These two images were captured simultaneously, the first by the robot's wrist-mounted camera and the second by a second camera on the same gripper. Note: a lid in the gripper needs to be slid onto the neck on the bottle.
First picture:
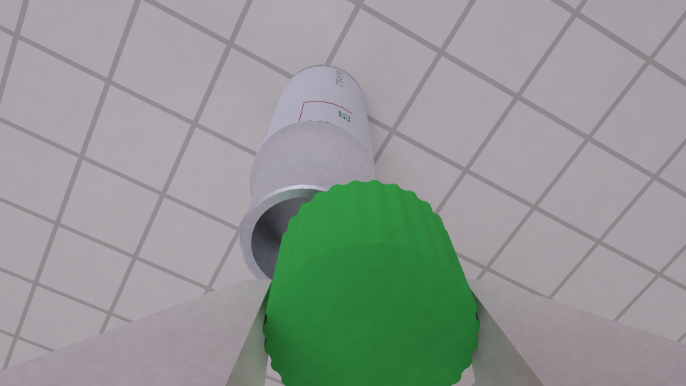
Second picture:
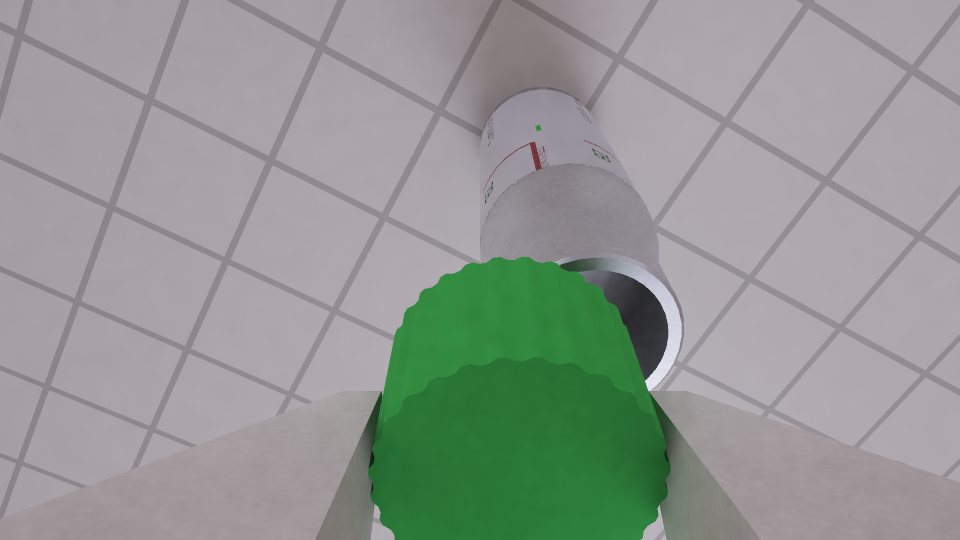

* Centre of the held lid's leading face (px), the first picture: (365, 259)
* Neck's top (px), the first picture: (305, 246)
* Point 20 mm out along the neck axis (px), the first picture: (297, 308)
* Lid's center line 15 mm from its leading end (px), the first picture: (368, 306)
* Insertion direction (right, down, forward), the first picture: [0.00, -0.42, 0.91]
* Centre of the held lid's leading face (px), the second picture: (511, 364)
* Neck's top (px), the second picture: (591, 339)
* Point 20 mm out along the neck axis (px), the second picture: (615, 425)
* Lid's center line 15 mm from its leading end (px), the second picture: (515, 436)
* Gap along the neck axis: 5.7 mm
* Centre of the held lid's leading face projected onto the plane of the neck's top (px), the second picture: (509, 342)
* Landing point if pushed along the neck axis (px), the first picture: (364, 243)

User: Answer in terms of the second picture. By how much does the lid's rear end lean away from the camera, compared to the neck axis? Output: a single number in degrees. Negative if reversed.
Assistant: 2

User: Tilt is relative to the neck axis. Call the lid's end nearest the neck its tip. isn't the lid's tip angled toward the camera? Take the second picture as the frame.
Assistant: yes

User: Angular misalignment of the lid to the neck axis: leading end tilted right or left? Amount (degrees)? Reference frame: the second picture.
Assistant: 0°

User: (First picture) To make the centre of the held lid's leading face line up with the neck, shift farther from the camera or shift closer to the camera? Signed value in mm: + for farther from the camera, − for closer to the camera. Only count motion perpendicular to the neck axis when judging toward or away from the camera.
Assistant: 0.9

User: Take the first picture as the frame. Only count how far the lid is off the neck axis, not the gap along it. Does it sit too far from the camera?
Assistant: No.
